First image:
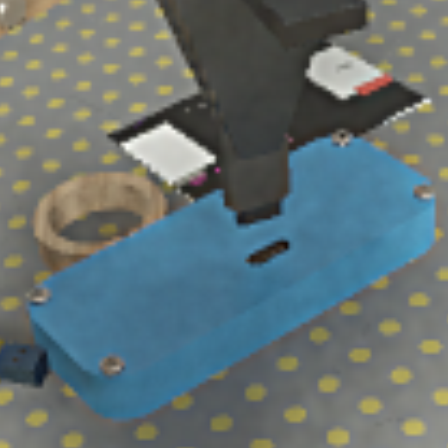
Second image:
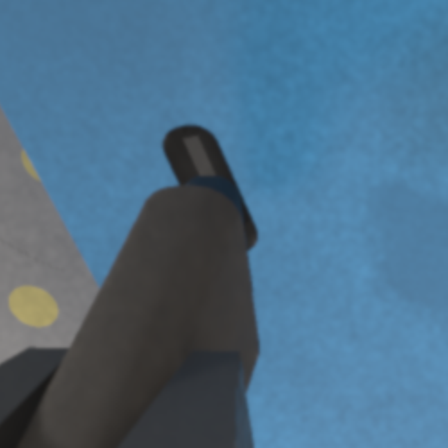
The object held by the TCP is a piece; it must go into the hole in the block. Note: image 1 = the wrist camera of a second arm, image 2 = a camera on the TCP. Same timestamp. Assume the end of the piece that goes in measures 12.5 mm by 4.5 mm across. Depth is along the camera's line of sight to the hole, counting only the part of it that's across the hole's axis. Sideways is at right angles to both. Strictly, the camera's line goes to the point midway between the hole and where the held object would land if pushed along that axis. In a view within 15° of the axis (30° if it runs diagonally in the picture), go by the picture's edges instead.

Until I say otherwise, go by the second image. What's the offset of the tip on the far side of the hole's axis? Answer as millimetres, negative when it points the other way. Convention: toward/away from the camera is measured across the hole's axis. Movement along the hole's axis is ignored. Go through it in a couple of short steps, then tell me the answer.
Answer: The second image: tip at (220, 242), hole at (211, 191)
The first image: tip at (259, 216), hole at (268, 252)
Let g be the gap along the axis, d the offset away from the second image's camera, and s the offset to the right in the second image
s ≈ 2.3 mm
In the second image it looks 3.5 mm out along the axis: 0.52 g + 0.85 d - 0.01 s = 3.5
In the first image it looks 9.2 mm out along the axis: 0.78 g - 0.09 d + 0.62 s = 9.2
Solving: g = 9.8 mm, d = -1.8 mm
So: -1.8

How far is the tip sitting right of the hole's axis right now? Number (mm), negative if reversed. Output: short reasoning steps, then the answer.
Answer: Tip at (220, 242), hole at (211, 191)
Gap along the axis ≈ 9.8 mm
Pushed straight in, it lands at (242, 185)
Its miss has a component of 26.7 px right
Scale that way ≈ 11.74 px/mm
Offset = 26.7 / 11.74 = 2.3 mm
So: +2.3

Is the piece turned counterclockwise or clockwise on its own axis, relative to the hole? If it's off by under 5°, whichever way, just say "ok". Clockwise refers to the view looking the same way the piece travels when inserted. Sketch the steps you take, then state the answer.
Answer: Across its tip, its midline runs from (192, 241) to (247, 242)
Matched to the hole, that would run from (194, 248) to (245, 236)
So it's rolled about 15° clockwise
So: clockwise
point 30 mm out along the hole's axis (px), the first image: (260, 156)
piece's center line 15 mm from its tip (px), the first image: (254, 168)
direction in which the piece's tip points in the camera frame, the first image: [0.01, 0.73, 0.68]
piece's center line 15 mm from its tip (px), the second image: (178, 345)
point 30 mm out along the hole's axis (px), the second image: (122, 393)
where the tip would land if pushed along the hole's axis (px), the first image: (262, 247)
